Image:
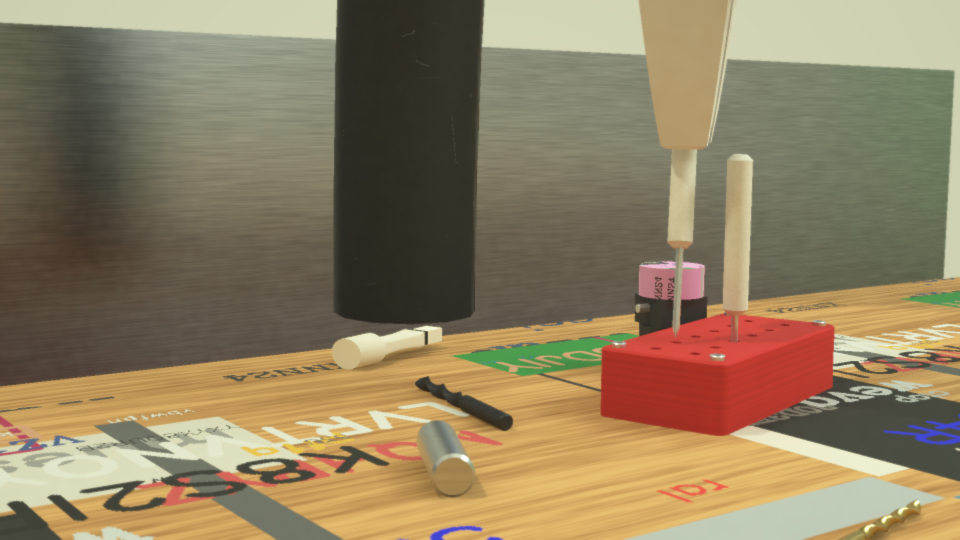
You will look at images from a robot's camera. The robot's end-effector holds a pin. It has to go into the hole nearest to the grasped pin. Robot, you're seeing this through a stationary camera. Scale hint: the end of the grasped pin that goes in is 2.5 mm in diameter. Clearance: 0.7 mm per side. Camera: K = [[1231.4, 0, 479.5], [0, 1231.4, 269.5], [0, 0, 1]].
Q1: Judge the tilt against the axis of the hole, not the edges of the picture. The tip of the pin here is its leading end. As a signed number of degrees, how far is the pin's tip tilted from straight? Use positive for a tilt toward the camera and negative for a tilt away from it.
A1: +14°

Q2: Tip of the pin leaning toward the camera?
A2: Yes

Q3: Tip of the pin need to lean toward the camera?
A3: No

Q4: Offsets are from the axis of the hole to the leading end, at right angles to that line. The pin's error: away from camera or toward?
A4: Toward the camera.

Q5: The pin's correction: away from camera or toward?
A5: Away from the camera.

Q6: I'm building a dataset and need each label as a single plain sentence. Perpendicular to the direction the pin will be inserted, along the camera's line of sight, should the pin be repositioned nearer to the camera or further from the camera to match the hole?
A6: It should be repositioned further from the camera.
